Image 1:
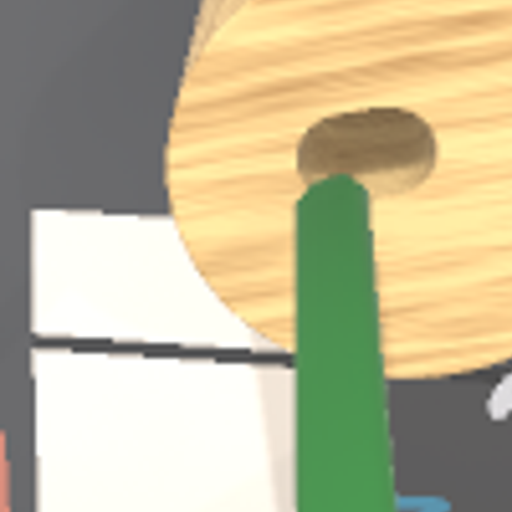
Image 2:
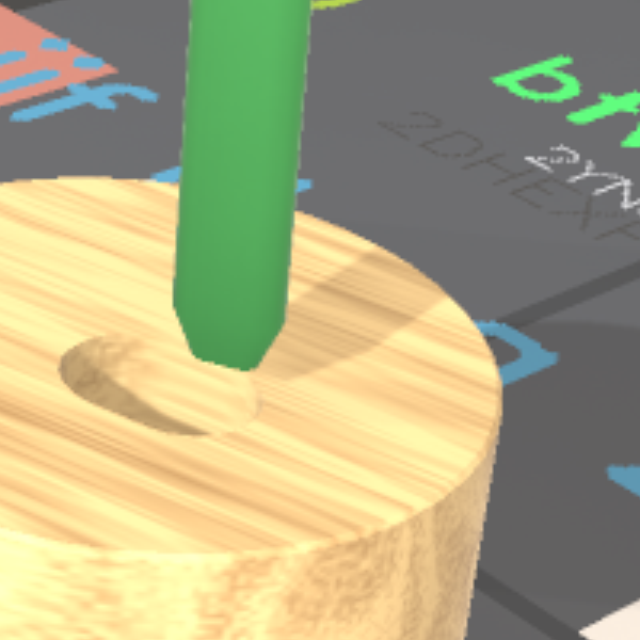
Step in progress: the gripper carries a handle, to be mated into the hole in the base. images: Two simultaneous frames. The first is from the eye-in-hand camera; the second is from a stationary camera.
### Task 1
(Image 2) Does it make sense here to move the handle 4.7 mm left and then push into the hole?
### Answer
No. Tilt the handle's rear end 2° right, pivoting on its leading end. Roll it 8° clockwise, as seen from its rear end. Then make that move, and slide it straight in.
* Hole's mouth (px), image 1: [366, 155]
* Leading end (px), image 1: [330, 187]
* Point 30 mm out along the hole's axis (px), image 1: [365, 293]
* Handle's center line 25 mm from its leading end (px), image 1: [335, 303]
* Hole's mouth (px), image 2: [160, 383]
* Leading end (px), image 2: [225, 358]
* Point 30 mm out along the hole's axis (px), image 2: [197, 25]
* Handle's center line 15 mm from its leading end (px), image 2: [238, 178]
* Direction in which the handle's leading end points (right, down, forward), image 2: [-0.03, 0.91, 0.42]
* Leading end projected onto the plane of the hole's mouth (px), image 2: [221, 395]
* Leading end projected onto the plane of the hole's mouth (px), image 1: [331, 173]
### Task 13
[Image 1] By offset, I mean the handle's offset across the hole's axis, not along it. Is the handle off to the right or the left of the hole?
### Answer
It's off to the left.
